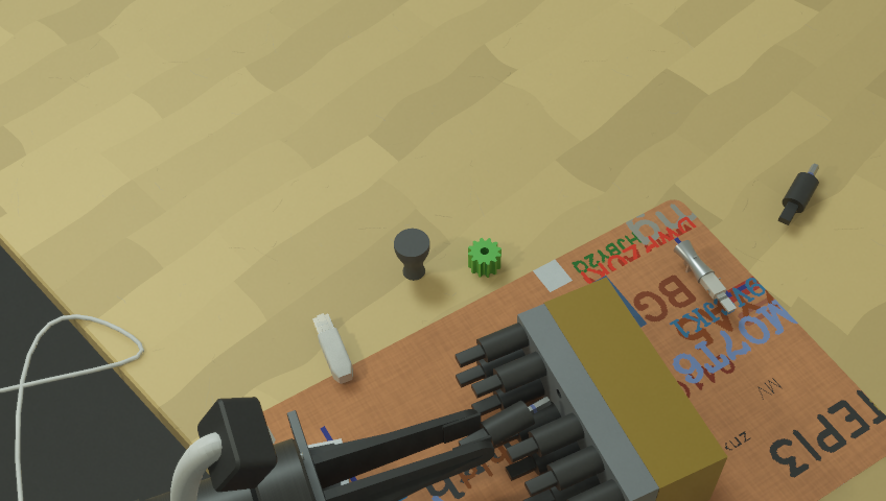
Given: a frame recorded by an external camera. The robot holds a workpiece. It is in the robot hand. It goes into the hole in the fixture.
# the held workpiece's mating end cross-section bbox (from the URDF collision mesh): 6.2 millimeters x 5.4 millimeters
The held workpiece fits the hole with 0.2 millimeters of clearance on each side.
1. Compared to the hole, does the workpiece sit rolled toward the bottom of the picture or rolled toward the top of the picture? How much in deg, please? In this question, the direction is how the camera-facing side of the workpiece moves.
Unclear from this view: probably between 9° up and 40° down. A closer look or another angle would help.
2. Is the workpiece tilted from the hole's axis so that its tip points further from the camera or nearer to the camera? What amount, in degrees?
Further, 2°
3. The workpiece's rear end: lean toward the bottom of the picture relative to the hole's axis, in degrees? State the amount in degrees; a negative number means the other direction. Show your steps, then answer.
Tip at (548, 400)
30 mm back along its center line: (507, 423)
If it were straight, that would be at (505, 419)
The difference has a component of 4.4 px toward the bottom of the picture
At about 1.65 px/mm, that's 4.4 / 1.65 = 2.7 mm
Its rear end leans asin(2.7 / 30) = 5° that way, so its tip points toward the top of the picture
So: 5
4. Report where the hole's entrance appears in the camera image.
(558, 393)
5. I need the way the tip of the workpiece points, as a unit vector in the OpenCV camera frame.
[0.86, -0.42, 0.28]
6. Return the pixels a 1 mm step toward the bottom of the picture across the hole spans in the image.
1.6
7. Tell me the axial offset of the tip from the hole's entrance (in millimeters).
8.1 mm
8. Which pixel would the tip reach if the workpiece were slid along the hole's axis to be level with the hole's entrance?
(560, 395)
